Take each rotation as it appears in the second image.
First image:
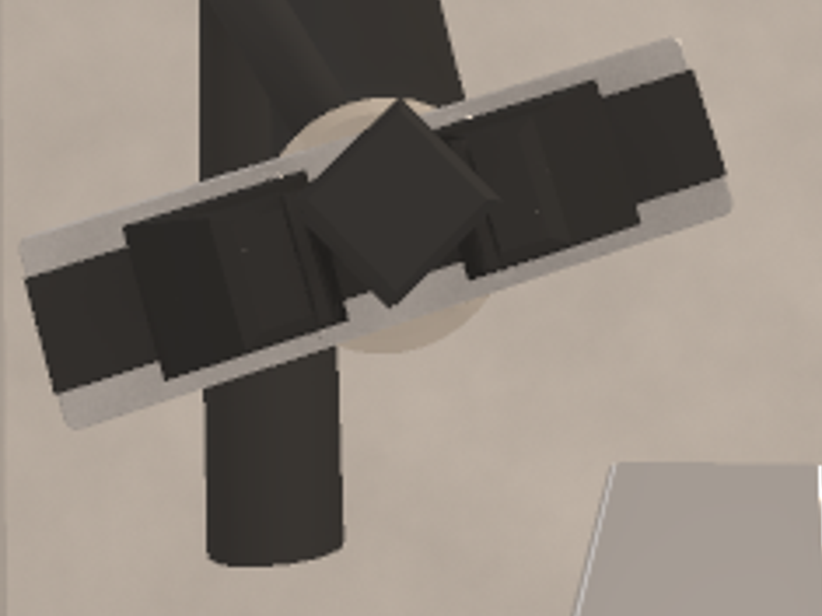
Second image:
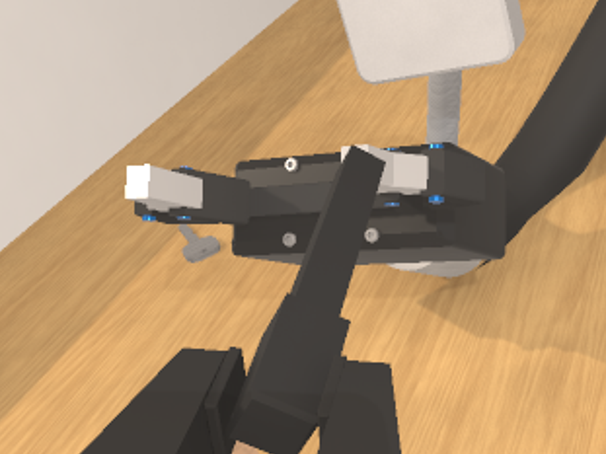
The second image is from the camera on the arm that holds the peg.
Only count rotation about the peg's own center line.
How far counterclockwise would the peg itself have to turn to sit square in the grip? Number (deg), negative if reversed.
+27.2

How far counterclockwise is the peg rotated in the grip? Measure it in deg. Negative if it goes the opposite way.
-27.2
